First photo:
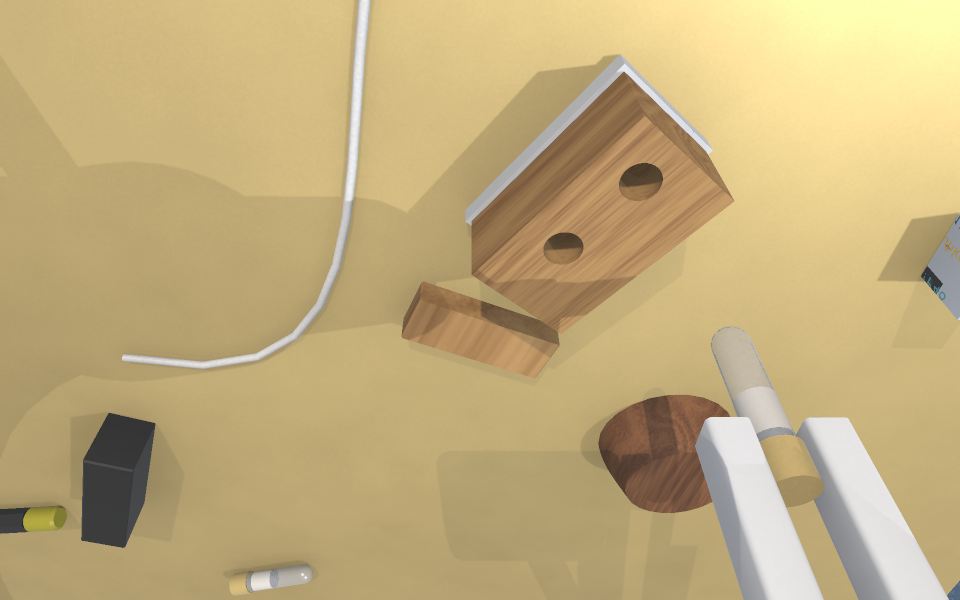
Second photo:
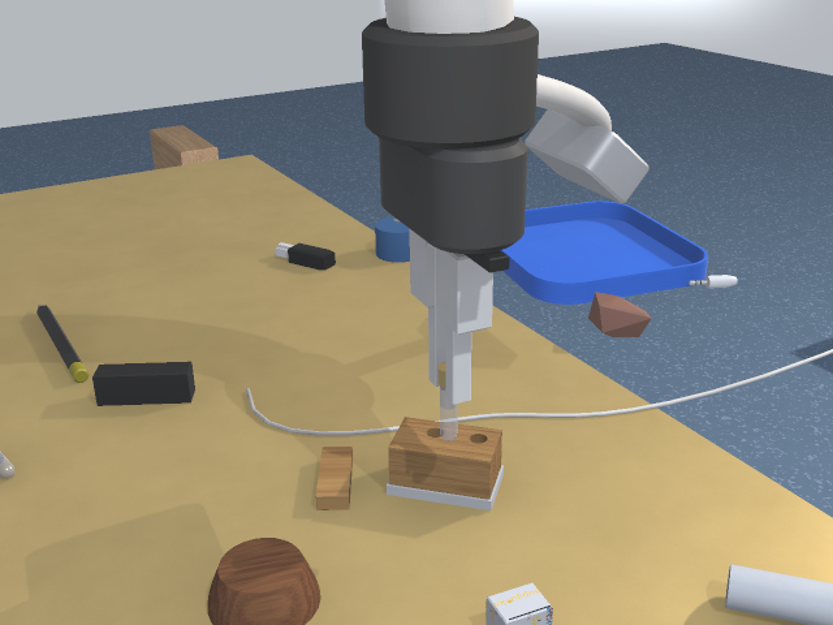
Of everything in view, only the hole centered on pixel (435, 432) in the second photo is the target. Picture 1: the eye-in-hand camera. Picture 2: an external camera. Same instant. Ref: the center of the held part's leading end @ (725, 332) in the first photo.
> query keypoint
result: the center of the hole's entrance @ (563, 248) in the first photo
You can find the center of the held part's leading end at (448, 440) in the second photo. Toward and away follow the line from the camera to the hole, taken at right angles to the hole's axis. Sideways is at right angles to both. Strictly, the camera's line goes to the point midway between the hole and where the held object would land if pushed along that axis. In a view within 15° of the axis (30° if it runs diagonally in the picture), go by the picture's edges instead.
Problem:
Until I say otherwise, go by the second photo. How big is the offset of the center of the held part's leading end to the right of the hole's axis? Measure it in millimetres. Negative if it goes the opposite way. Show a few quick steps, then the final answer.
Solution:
Tip at (448, 440), hole at (435, 432)
Gap along the axis ≈ 17.8 mm
Pushed straight in, it lands at (448, 471)
Its miss has a component of 13.4 px to the right
Scale that way ≈ 2.0 px/mm
Offset = 13.4 / 2.0 = 6.7 mm
Answer: +6.7
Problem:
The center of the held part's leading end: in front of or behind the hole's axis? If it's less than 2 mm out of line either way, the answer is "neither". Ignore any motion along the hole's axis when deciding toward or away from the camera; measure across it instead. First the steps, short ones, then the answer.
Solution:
The second photo: tip at (448, 440), hole at (435, 432)
The first photo: tip at (725, 332), hole at (563, 248)
Let g be the gap along the axis, d the offset away from the second photo's camera, and s the offset to the right in the second photo
s ≈ 6.7 mm
In the second photo it looks -3.6 mm out along the axis: 0.85 g + 0.53 d = -3.6
In the first photo it looks 24.4 mm out along the axis: 0.6 g - 0.51 d - 0.61 s = 24.4
Solving: g = 17.6 mm, d = -35.1 mm
Answer: in front
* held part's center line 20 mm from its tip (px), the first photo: (756, 403)
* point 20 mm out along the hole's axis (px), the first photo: (573, 306)
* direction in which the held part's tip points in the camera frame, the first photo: [-0.01, -0.66, 0.75]
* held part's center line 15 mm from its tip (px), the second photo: (448, 412)
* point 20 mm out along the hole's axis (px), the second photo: (434, 398)
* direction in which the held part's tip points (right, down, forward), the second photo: [0.01, 0.91, 0.42]
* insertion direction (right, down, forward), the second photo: [0.01, 0.91, 0.42]
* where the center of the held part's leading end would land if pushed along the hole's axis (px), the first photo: (703, 280)
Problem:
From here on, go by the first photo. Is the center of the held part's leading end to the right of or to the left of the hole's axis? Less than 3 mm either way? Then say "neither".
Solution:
right
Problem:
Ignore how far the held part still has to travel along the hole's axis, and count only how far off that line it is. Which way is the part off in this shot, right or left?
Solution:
It's off to the right.
